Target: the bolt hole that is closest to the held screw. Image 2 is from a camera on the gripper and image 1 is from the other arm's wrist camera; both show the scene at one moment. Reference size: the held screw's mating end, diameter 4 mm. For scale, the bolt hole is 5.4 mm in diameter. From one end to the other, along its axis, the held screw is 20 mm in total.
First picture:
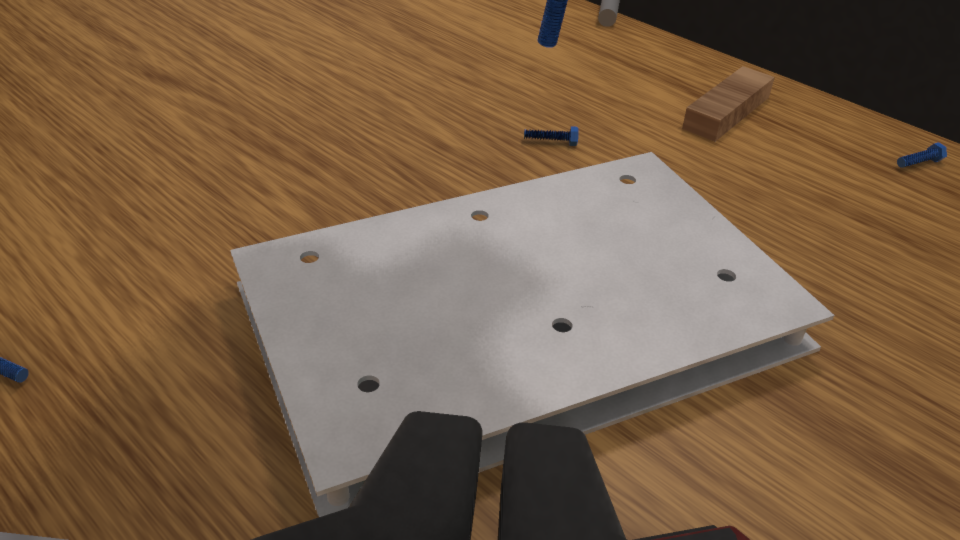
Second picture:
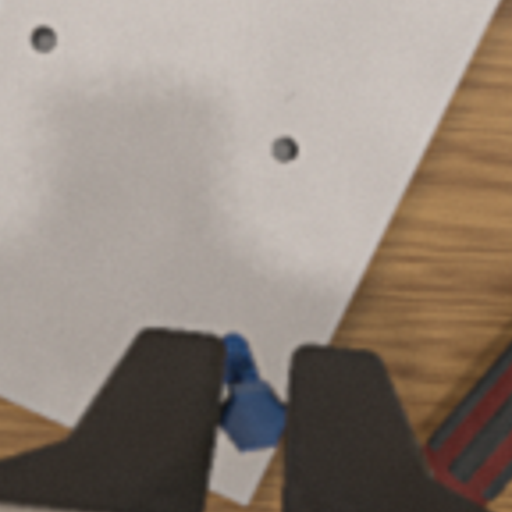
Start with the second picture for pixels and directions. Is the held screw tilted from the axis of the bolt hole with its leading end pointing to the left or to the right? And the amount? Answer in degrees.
left, 10°
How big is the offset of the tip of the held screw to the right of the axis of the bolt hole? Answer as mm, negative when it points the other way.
-5.5
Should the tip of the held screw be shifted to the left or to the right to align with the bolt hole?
right
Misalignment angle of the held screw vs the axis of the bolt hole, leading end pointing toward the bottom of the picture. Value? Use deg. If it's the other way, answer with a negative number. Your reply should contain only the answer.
-1
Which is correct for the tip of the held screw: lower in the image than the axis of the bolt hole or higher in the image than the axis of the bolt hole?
lower
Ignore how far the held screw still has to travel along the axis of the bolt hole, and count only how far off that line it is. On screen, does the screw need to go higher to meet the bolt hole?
Yes
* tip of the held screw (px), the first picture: (546, 42)
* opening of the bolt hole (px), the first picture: (562, 325)
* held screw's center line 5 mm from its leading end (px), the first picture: (552, 19)
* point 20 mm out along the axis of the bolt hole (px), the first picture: (570, 266)
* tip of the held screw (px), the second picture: (232, 347)
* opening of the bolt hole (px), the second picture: (284, 149)
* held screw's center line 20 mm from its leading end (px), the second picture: (255, 423)
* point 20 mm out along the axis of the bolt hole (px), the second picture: (283, 168)
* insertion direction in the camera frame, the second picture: [0.05, -0.18, 0.98]
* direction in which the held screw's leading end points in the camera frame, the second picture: [-0.12, -0.19, 0.97]
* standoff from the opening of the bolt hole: 80.1 mm
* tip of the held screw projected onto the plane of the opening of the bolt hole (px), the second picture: (256, 201)
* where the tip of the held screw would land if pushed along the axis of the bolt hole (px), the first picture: (520, 335)
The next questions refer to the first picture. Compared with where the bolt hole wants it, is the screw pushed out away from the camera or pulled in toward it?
Pulled in
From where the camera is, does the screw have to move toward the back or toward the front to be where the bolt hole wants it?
back
